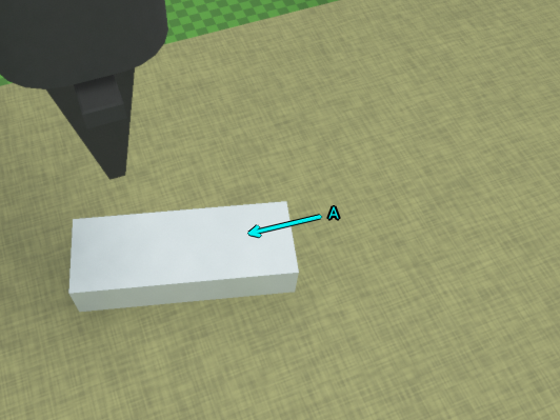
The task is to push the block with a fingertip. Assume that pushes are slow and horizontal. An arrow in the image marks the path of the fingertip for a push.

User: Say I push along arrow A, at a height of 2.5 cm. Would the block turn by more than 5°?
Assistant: No.
